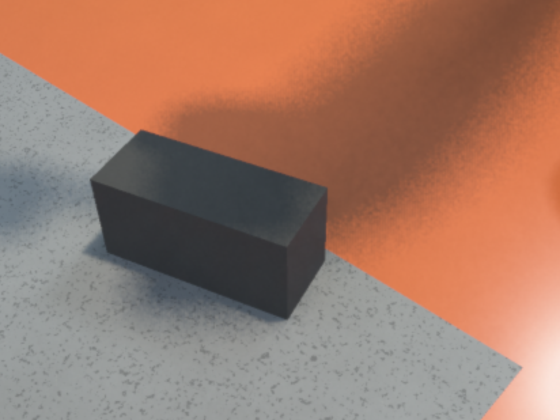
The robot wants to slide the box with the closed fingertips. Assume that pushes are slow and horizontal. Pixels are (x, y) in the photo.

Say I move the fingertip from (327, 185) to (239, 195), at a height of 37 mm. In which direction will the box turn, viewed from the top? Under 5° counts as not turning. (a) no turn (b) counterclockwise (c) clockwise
c
